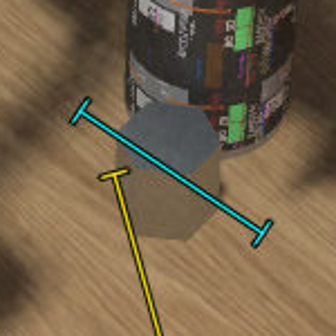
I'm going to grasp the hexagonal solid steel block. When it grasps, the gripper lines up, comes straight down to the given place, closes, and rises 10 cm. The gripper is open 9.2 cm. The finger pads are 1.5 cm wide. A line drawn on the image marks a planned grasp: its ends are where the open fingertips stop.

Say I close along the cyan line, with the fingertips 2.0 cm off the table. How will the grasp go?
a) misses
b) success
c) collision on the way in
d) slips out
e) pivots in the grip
b
